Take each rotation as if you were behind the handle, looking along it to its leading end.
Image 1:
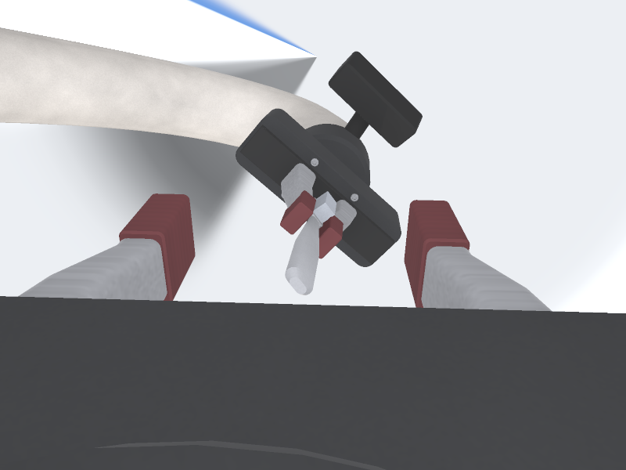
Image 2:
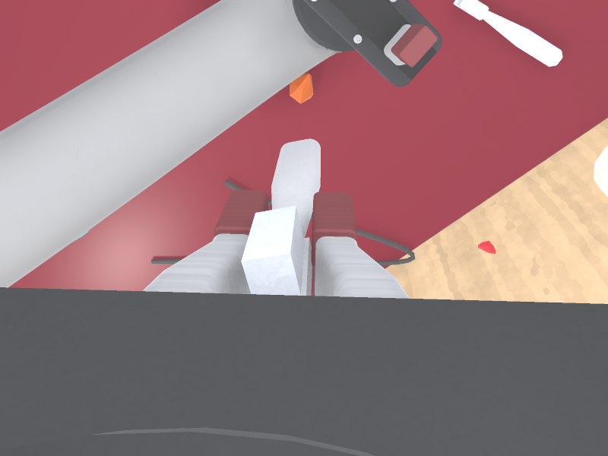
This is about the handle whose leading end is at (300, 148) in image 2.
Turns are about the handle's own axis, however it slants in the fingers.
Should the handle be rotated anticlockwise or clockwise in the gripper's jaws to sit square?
Clockwise

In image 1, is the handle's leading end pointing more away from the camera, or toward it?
Toward

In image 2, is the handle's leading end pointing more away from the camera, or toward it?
Away
